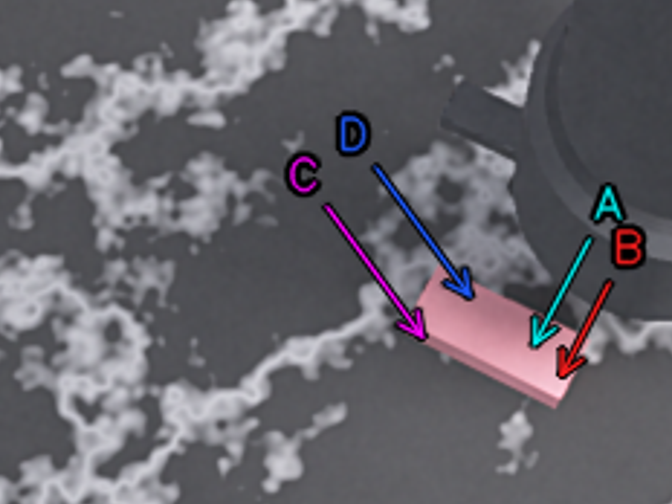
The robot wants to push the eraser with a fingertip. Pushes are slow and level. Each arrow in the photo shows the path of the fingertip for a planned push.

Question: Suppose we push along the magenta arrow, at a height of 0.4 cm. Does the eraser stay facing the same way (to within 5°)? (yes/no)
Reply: no
